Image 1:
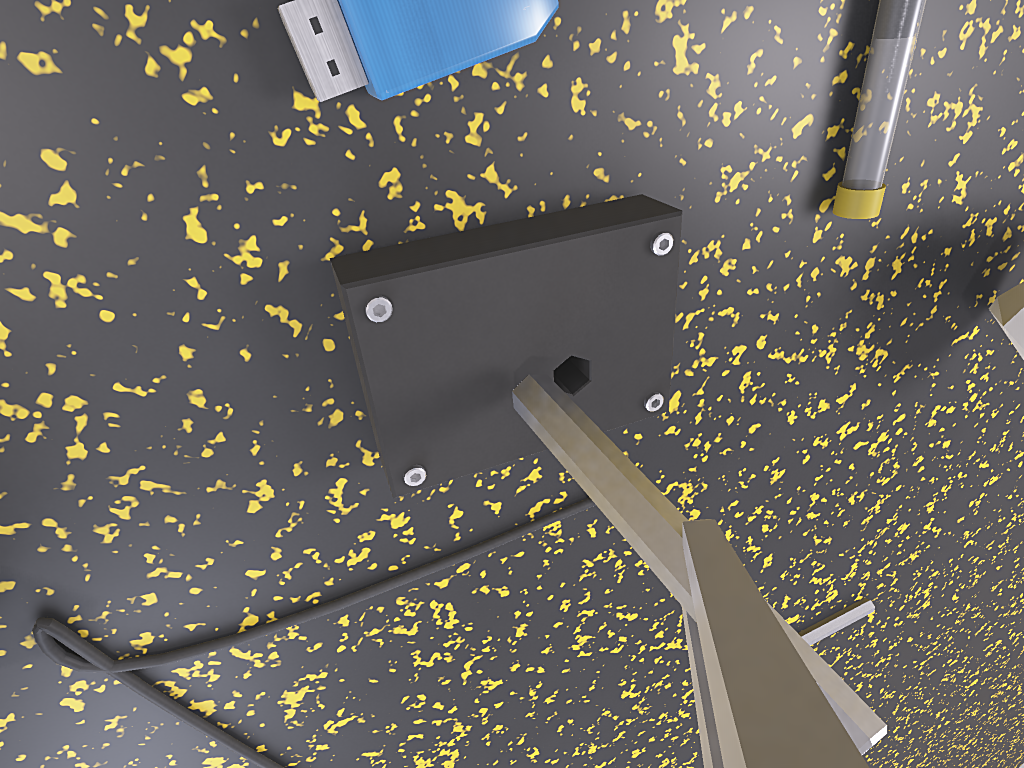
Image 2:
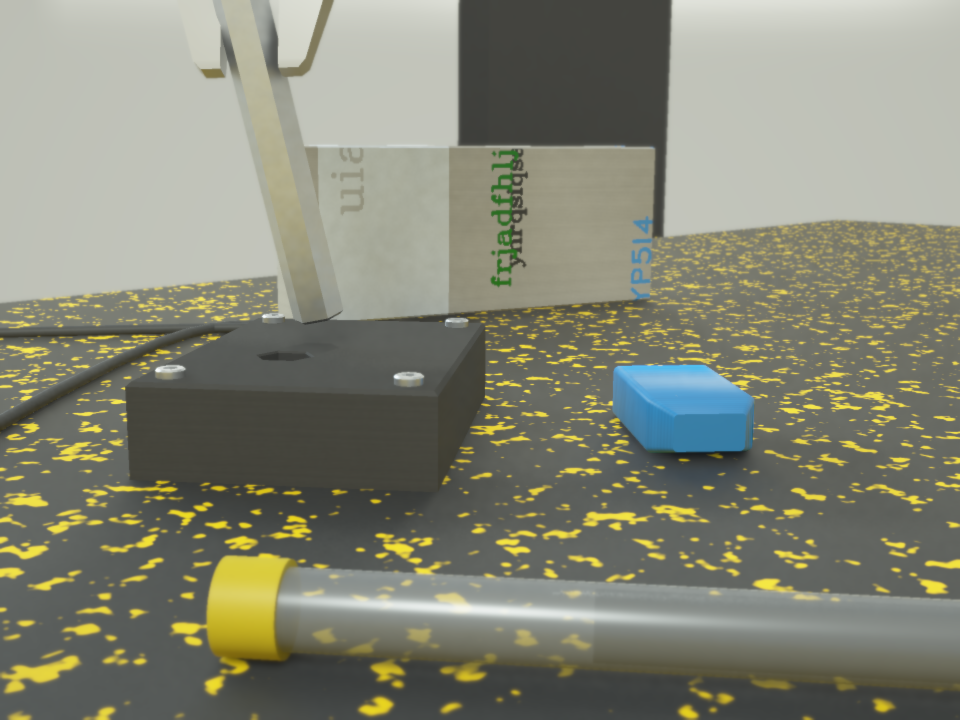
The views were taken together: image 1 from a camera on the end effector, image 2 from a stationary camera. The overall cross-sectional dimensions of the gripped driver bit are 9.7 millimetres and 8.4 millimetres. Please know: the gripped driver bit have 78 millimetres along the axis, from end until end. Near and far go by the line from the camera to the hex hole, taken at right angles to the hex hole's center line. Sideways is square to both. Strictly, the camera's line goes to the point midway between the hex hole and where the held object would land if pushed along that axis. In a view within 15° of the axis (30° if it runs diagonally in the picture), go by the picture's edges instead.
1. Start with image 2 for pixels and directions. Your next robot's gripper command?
Swing the gripped driver bit's rear end 12° to the right and 6° away from the viewer, pivoting on its tip. Roll it 5° clockwise, as seen from its rear end. Move the gripped driver bit 6.3 mm to the left and 11.2 mm toward the viewer. Then guide it straight in.

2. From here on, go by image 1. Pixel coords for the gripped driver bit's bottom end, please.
[529, 389]

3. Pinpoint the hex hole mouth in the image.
[572, 375]

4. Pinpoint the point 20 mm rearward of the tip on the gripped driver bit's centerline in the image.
[586, 452]

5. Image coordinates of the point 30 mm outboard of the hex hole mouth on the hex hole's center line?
[646, 452]

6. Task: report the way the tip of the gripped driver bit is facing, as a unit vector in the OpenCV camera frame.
[-0.50, -0.57, 0.65]

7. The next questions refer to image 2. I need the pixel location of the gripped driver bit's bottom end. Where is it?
[319, 317]

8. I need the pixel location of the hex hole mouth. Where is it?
[285, 355]

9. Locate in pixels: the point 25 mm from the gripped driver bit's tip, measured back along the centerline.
[287, 188]

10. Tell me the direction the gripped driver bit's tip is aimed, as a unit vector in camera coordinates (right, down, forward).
[0.19, 0.93, 0.30]

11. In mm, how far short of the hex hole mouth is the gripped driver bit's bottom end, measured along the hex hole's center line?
5.2 mm

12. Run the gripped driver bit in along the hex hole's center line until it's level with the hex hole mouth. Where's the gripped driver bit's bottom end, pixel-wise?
[319, 344]

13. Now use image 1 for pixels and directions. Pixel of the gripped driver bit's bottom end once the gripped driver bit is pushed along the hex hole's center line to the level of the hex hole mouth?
[519, 378]
